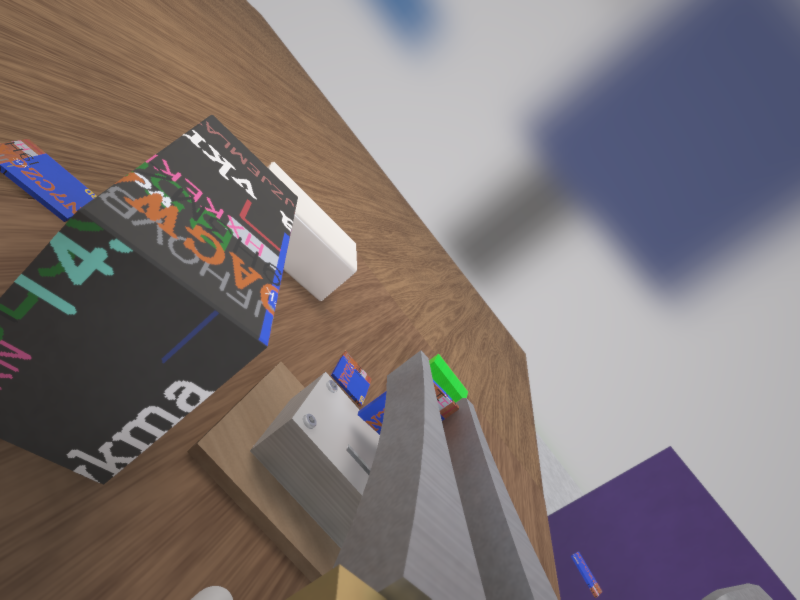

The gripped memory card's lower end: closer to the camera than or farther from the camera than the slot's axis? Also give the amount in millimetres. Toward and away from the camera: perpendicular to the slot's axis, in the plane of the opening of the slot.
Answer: 13.7 mm farther
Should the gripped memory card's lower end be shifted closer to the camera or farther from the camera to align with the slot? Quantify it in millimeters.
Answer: 13.7 mm closer
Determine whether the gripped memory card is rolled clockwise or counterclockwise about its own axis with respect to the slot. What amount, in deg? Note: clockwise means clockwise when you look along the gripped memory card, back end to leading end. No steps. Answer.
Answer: 12° counterclockwise
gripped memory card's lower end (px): [377, 431]
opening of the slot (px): [370, 472]
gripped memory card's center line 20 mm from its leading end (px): [416, 404]
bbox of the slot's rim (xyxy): [347, 445, 392, 498]
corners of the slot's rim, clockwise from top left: [349, 445], [392, 493], [391, 498], [347, 450]
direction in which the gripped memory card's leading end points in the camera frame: [-0.76, 0.60, 0.25]
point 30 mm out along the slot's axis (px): [433, 429]
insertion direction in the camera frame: [-0.76, 0.60, 0.25]
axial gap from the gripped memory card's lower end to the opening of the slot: 4.4 mm
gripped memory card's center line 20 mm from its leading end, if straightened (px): [415, 404]
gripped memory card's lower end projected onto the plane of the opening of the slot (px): [369, 437]
